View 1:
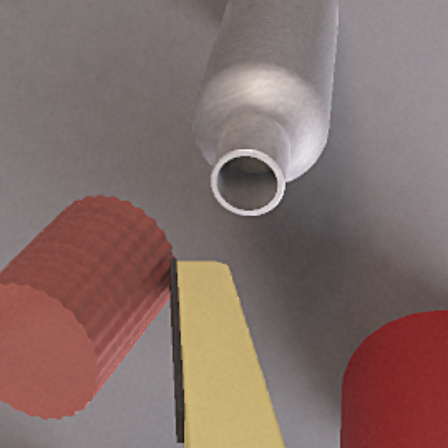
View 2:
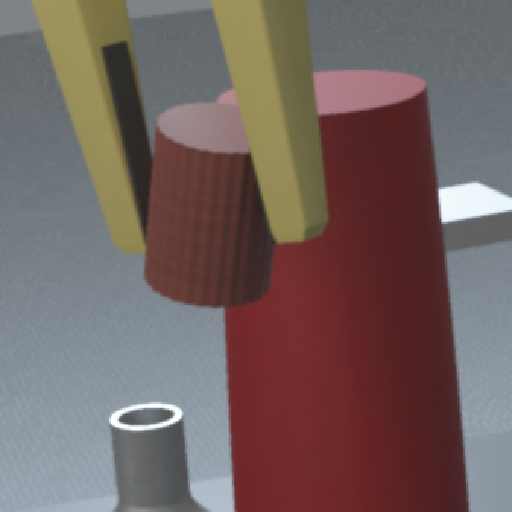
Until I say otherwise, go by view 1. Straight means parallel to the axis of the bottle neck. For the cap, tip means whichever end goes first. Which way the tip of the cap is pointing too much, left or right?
It points too much to the right.
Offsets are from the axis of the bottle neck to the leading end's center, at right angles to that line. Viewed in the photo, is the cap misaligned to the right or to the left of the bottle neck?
Left
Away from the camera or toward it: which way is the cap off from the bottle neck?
away
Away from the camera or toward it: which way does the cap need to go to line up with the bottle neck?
toward
